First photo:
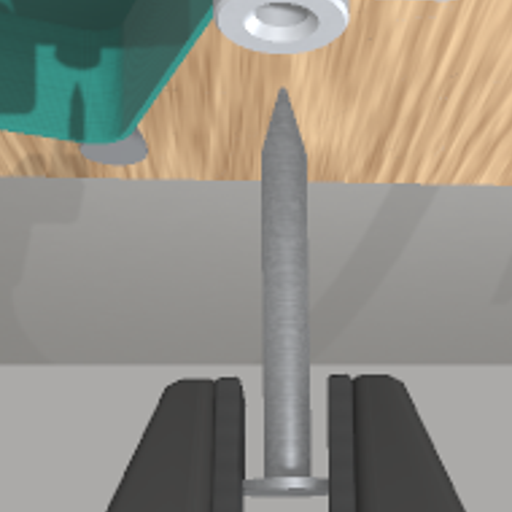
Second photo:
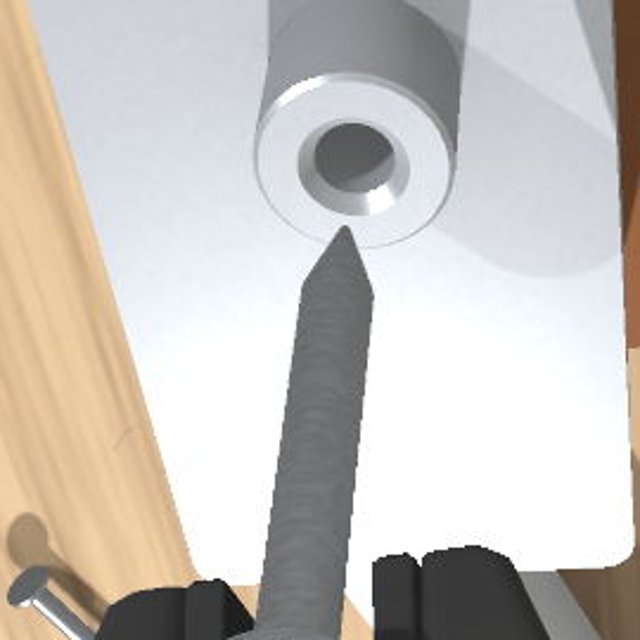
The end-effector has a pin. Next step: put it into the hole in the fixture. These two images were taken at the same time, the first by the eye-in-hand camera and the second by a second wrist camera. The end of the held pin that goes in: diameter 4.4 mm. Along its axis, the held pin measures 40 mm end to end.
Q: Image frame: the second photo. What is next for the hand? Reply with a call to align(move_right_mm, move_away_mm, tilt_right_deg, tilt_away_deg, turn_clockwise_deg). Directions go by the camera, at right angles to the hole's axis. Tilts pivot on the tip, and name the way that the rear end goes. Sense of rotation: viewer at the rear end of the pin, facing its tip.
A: align(0.0, 0.1, 0, 0, 0)
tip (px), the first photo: (282, 88)
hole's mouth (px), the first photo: (281, 22)
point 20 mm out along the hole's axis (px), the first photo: (284, 218)
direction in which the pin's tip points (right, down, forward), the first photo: [-0.02, -0.99, 0.12]
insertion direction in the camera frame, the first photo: [-0.02, -0.99, 0.12]
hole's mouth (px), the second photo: (353, 167)
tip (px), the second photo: (345, 229)
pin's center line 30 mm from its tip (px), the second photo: (304, 570)
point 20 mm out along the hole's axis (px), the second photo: (329, 365)
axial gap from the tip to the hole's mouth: 6.8 mm
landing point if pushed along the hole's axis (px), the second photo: (353, 167)
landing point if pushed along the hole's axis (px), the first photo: (281, 23)
